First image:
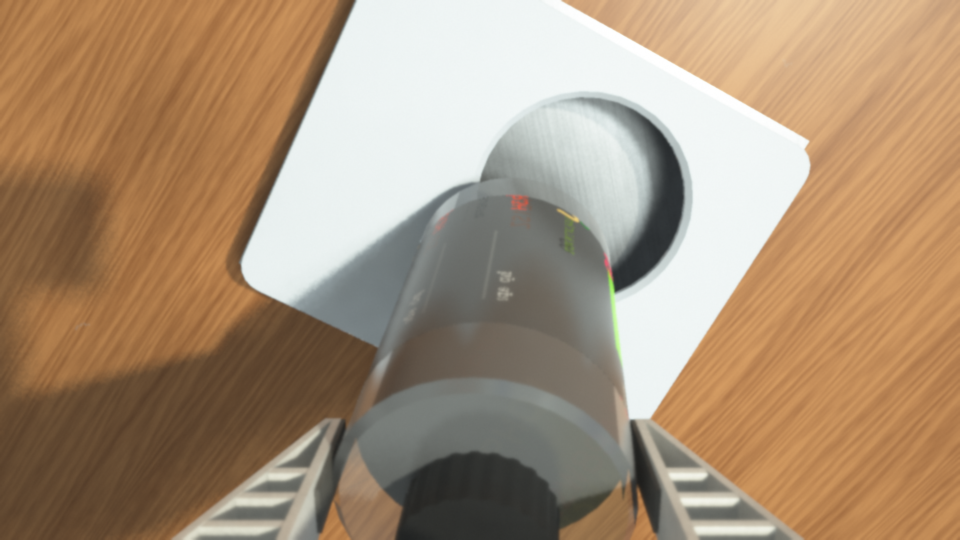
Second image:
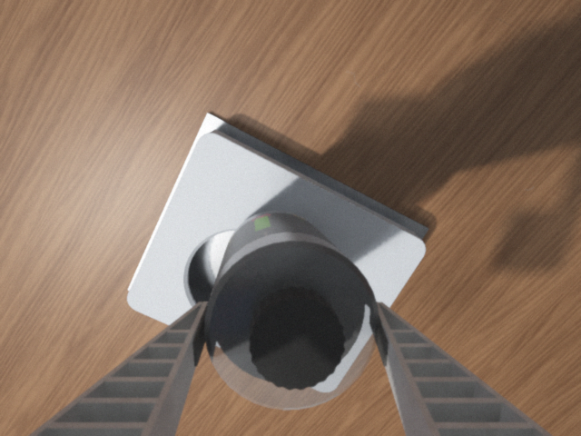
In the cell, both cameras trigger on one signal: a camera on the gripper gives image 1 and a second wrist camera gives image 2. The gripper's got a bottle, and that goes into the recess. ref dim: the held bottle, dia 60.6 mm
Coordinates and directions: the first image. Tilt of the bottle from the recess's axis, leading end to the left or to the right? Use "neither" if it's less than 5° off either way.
Right
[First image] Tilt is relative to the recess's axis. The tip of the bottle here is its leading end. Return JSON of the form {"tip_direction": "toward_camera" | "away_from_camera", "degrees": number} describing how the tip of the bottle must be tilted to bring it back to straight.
{"tip_direction": "away_from_camera", "degrees": 8.4}
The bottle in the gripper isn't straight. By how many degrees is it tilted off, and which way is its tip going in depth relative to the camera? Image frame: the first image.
8.4°, tip toward the camera
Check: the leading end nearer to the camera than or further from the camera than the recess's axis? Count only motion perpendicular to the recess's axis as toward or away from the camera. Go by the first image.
Further
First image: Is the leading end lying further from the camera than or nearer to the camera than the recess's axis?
Further
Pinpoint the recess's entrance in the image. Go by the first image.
[581, 204]
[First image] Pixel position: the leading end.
[513, 265]
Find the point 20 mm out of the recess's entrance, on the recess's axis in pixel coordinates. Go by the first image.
[589, 219]
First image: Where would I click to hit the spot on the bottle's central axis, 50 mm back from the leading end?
[502, 353]
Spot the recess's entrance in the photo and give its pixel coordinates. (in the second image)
[241, 283]
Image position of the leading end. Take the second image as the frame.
[276, 261]
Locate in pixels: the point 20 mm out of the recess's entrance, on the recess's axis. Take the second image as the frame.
[237, 298]
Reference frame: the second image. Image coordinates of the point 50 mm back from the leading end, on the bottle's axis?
[282, 285]
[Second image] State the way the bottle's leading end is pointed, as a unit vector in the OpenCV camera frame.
[-0.09, -0.12, 0.99]
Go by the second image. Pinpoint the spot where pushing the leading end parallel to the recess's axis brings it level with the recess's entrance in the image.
[276, 256]
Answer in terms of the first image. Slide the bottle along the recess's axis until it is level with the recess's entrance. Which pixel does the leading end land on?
[512, 258]
